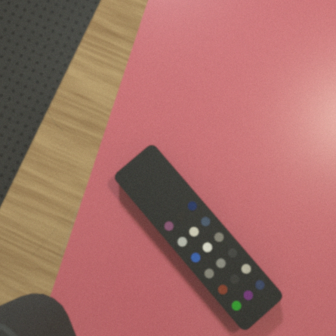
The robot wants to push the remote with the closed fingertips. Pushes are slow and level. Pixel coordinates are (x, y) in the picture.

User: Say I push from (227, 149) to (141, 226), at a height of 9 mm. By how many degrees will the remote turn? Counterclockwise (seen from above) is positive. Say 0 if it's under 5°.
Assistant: 36
